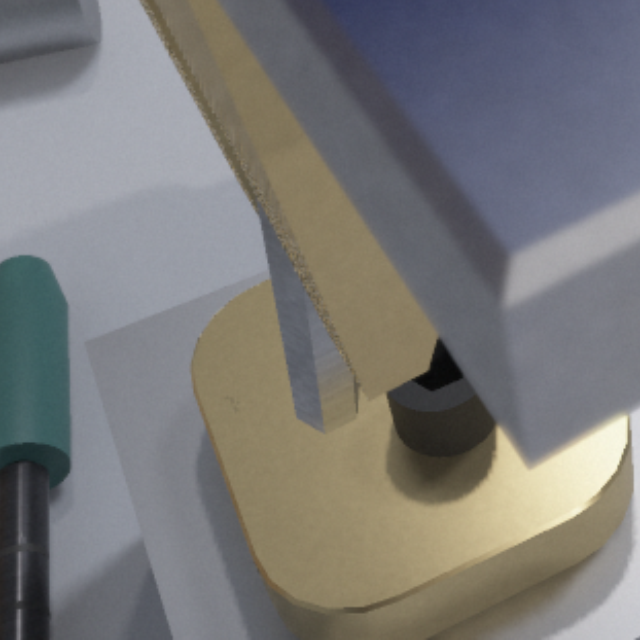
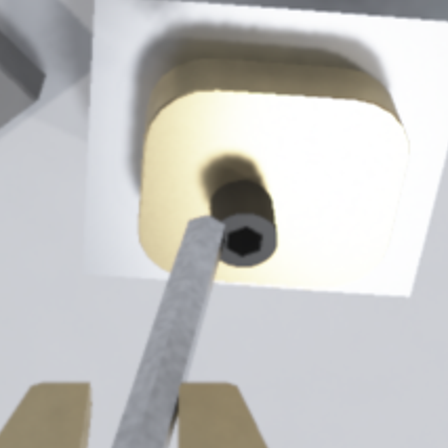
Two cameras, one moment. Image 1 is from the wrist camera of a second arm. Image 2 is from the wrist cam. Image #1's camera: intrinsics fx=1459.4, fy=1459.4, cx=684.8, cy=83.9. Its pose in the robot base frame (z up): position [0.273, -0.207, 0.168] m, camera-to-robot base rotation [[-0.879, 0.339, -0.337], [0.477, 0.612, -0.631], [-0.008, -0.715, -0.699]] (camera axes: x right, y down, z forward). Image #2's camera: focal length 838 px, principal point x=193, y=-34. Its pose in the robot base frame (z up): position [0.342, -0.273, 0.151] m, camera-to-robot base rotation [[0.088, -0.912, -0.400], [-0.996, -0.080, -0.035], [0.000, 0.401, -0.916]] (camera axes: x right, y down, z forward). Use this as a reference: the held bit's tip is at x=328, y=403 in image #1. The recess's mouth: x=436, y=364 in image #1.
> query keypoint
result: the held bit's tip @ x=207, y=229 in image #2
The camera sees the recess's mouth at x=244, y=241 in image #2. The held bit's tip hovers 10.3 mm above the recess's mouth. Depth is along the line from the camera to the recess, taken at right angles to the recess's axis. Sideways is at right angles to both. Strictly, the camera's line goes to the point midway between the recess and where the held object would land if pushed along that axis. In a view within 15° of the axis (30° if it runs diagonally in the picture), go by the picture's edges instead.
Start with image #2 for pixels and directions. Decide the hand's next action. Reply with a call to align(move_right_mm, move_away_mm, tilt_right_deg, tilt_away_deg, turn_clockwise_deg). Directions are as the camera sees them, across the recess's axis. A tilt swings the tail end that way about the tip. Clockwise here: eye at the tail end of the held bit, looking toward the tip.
align(5.1, 11.7, 13, -1, 5)
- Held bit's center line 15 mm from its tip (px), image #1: x=317, y=323
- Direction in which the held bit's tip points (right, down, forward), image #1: [-0.14, 0.58, 0.80]
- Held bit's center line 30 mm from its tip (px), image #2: x=143, y=437
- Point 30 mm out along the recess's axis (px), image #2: x=258, y=424
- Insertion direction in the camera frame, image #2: [0.00, -0.40, 0.92]
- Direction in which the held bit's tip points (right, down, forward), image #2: [0.22, -0.42, 0.88]
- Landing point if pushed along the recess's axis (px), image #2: x=206, y=179
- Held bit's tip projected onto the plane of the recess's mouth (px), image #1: x=349, y=469
